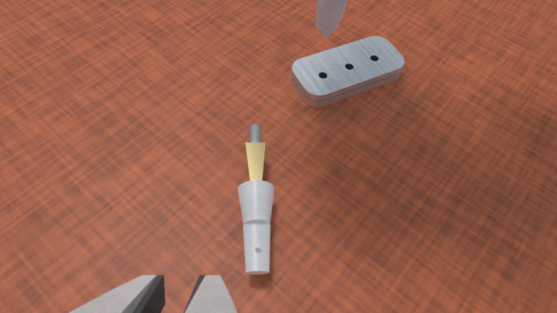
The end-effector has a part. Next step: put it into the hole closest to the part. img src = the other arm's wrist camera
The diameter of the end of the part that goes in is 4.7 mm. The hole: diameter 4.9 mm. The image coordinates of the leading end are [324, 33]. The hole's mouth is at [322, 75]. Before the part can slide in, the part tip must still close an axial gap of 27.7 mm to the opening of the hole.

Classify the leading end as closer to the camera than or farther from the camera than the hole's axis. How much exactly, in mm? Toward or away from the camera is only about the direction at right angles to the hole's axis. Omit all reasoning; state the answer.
Farther, 0.1 mm
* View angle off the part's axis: 48.0°
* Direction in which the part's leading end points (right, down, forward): [-0.09, 0.49, 0.86]
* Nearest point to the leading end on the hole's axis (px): [331, 35]
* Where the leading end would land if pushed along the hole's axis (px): [316, 73]
